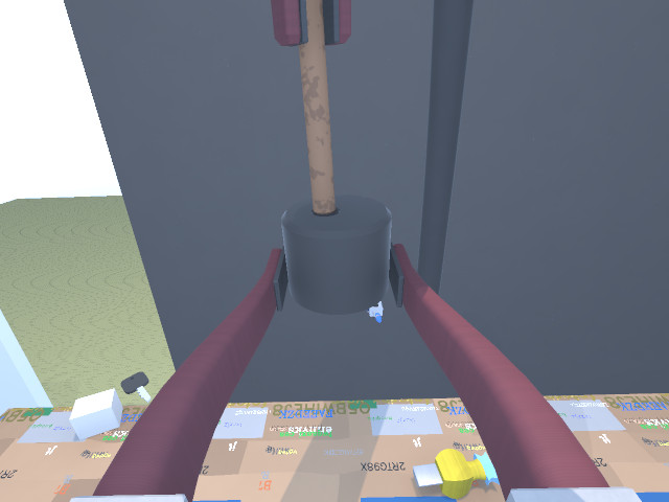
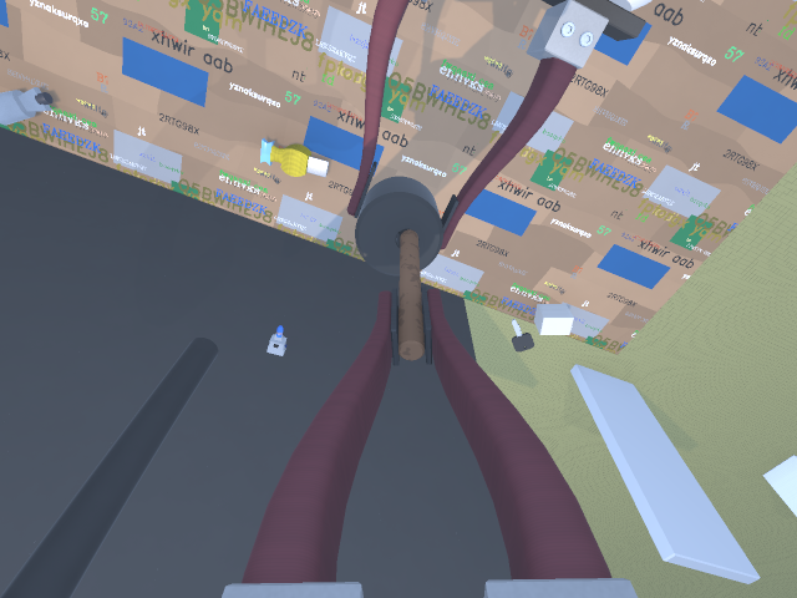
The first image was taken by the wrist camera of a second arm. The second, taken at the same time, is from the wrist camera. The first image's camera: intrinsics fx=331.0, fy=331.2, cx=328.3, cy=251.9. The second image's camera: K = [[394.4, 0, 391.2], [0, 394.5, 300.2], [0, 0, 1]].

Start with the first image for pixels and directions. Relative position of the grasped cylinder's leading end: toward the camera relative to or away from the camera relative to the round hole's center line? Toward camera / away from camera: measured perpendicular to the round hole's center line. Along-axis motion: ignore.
toward
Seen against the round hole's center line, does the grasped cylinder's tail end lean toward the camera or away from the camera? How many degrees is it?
away, 6°
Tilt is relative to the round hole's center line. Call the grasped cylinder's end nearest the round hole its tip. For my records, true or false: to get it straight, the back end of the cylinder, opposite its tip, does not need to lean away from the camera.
True
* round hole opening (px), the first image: (325, 211)
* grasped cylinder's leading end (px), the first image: (324, 211)
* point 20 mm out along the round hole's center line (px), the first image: (322, 154)
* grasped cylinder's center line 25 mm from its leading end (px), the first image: (318, 137)
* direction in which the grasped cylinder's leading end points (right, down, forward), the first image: [0.07, 0.92, 0.38]
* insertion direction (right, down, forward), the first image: [0.04, 0.88, 0.47]
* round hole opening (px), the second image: (407, 239)
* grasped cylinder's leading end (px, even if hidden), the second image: (409, 237)
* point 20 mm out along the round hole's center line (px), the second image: (407, 257)
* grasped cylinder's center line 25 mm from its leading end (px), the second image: (409, 266)
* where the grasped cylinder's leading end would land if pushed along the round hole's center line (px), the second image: (409, 236)
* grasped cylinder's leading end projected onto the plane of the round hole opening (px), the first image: (324, 212)
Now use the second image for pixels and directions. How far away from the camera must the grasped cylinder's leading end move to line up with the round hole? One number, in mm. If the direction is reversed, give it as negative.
+1.3
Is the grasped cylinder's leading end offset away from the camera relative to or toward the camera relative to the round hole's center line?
toward
